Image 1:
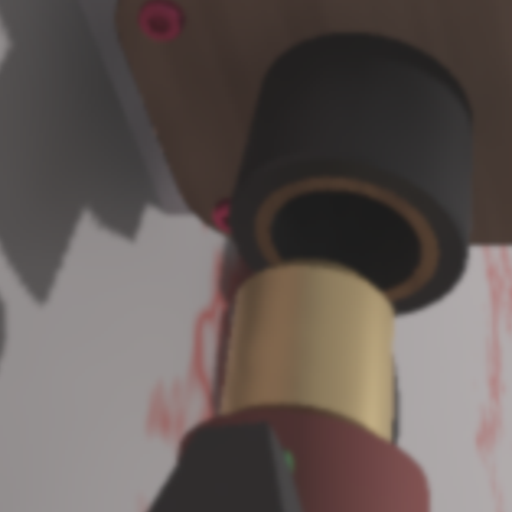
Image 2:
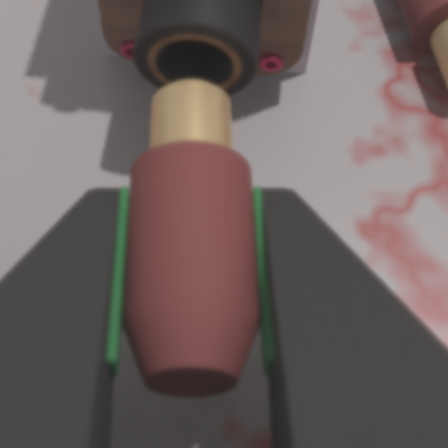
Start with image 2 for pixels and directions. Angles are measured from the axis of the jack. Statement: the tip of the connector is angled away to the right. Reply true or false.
false
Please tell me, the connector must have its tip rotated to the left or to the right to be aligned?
To the right.
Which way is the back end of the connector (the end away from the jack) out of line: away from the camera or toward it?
Toward it
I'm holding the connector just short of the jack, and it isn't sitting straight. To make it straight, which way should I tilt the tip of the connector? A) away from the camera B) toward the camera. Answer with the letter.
B
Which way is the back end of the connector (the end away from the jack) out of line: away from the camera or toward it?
Toward it
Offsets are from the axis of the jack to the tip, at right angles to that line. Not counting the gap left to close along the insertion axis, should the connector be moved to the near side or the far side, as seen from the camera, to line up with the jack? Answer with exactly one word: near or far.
near
